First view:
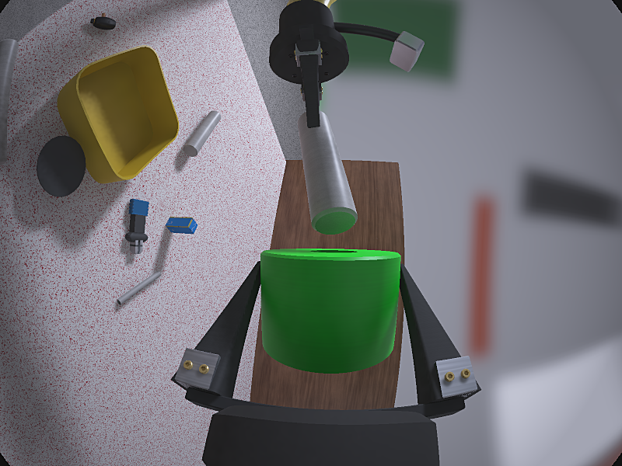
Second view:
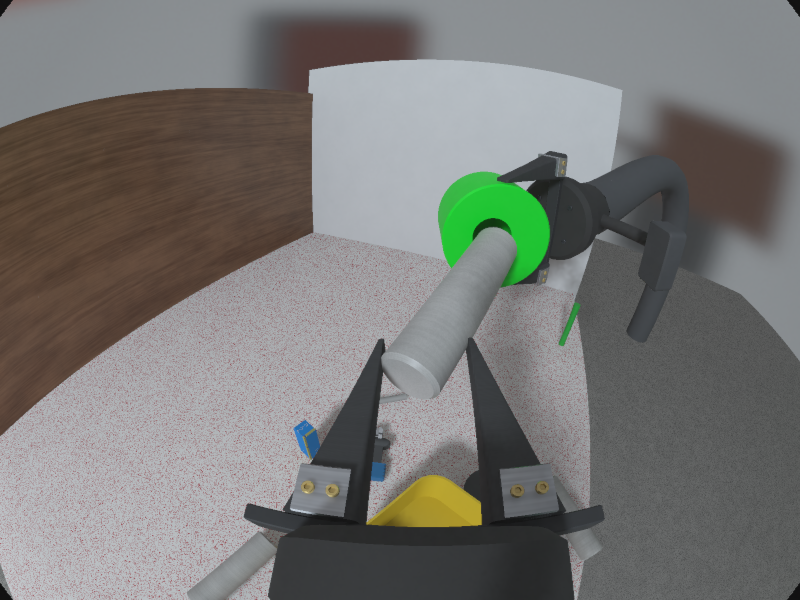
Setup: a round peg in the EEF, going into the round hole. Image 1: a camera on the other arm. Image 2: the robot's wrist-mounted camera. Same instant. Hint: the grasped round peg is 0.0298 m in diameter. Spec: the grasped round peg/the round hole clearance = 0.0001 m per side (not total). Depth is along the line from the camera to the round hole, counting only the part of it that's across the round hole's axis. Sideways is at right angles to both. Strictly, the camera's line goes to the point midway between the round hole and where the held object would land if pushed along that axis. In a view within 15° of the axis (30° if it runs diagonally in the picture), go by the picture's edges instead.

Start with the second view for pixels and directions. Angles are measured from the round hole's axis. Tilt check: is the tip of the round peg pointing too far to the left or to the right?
right
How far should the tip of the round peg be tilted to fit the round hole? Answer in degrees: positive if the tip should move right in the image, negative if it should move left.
-30°
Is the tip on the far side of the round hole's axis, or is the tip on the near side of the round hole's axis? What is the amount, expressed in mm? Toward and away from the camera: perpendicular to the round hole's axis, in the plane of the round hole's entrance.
0.8 mm to the near side
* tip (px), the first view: (335, 224)
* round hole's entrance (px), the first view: (333, 251)
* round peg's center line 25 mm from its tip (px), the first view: (329, 193)
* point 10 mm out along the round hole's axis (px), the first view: (334, 235)
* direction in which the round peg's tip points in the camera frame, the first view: [0.11, 0.85, -0.52]
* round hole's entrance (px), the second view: (492, 237)
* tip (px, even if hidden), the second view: (497, 245)
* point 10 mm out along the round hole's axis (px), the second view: (495, 242)
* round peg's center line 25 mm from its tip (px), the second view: (485, 264)
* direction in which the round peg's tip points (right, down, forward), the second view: [0.53, -0.60, 0.60]
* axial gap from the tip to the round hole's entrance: 17.2 mm
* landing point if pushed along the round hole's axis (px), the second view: (491, 236)
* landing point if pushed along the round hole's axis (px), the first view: (334, 251)
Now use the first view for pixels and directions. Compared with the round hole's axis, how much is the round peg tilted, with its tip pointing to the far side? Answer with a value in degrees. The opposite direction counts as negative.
-29
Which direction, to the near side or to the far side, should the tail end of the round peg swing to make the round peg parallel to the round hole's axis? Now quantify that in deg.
29 degrees to the near side
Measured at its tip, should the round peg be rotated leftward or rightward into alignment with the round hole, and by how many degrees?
Leftward, 10°
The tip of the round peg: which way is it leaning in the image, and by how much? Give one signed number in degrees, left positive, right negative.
-10°
